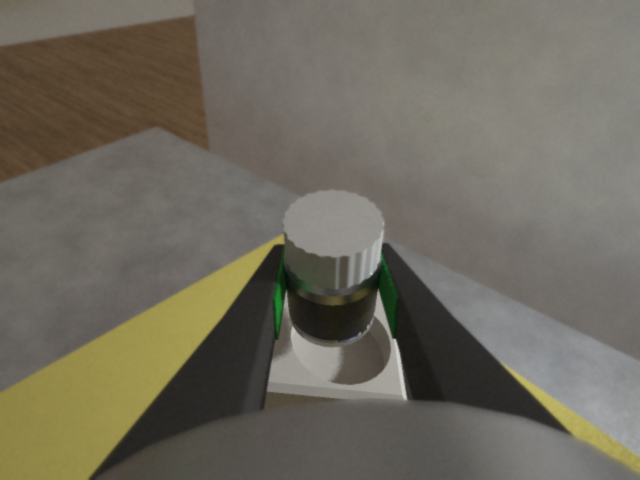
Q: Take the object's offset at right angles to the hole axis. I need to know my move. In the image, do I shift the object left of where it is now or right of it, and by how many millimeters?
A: Right of it, 5.5 mm
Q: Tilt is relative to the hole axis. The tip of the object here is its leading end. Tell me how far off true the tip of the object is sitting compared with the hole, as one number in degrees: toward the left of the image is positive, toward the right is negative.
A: -8°
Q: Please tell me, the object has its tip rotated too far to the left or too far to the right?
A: Too far to the right.
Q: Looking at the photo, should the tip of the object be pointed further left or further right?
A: It should be pointed further left.
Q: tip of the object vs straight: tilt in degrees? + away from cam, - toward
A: +7°
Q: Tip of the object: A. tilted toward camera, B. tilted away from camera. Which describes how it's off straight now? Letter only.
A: B
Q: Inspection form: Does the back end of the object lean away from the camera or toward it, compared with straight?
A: The back end leans 7° toward the camera.
